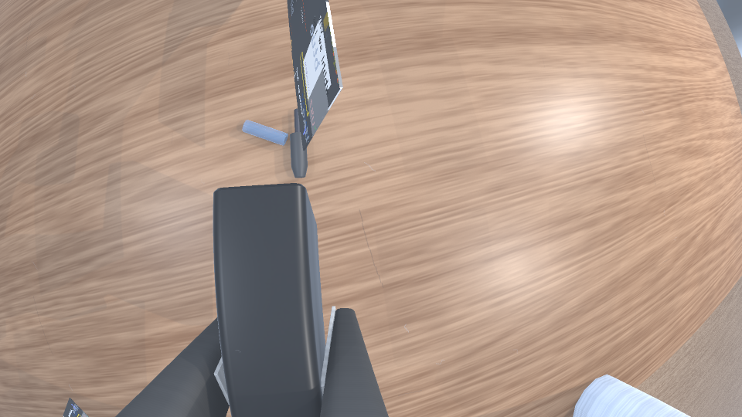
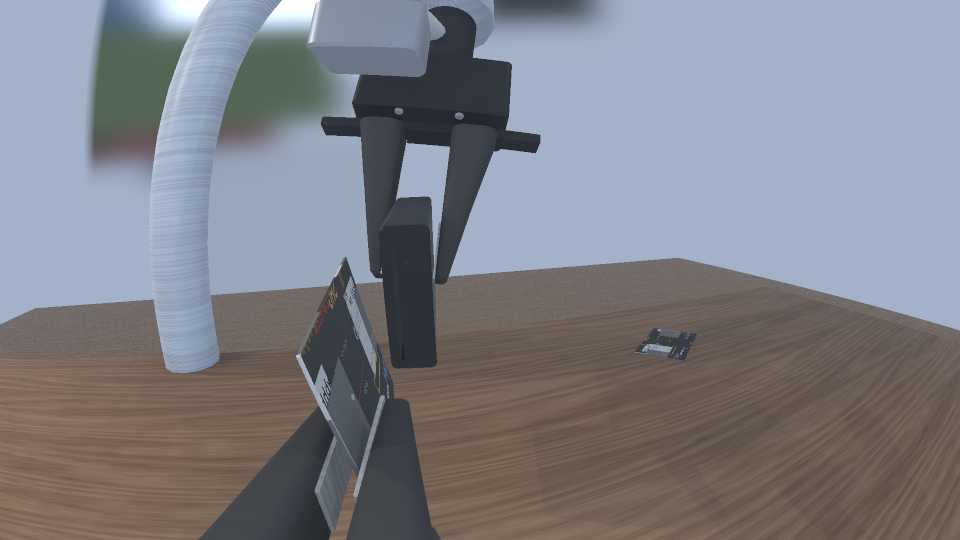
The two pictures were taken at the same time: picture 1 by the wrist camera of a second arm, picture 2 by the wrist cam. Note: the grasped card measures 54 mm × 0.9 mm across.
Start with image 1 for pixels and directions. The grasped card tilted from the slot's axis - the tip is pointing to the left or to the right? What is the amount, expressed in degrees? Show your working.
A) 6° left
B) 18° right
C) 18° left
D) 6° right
Tip at [318, 126]
50 mm back along its center line: [303, 10]
If it were straight, that would be at [317, 15]
The difference has a component of 14.2 px to the left
At about 2.56 px/mm, that's 14.2 / 2.56 = 5.5 mm
Its rear end leans asin(5.5 / 50) = 6° that way, so its tip points to the right
Answer: D
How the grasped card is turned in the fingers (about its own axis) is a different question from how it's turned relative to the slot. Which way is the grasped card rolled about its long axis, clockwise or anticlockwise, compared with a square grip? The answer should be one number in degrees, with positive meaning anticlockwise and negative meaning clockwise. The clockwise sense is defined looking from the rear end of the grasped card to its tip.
16
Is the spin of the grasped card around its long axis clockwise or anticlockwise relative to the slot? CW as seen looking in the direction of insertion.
anticlockwise
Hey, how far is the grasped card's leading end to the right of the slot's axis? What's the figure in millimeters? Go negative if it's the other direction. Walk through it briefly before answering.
Tip at [318, 126], slot at [295, 211]
Gap along the axis ≈ 27.2 mm
Pushed straight in, it lands at [321, 207]
Its miss has a component of 26.5 px to the right
Scale that way ≈ 3.17 px/mm
Offset = 26.5 / 3.17 = 8.4 mm
Answer: 8.4
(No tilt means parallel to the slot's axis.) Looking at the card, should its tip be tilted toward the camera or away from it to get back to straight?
toward
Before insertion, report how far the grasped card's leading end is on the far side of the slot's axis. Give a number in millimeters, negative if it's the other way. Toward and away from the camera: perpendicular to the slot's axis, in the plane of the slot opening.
-4.9
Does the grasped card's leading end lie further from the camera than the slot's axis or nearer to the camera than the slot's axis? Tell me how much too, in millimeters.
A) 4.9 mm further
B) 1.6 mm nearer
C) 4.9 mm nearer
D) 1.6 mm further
C
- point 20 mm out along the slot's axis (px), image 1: [293, 152]
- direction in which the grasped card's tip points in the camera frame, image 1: [0.17, 0.98, -0.08]
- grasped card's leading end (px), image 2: [368, 323]
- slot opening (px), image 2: [397, 305]
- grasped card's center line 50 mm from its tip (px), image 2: [362, 387]
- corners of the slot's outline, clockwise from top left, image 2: [390, 245], [395, 245], [405, 359], [400, 359]
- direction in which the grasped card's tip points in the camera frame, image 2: [-0.21, -0.23, 0.95]
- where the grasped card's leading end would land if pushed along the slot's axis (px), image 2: [377, 297]
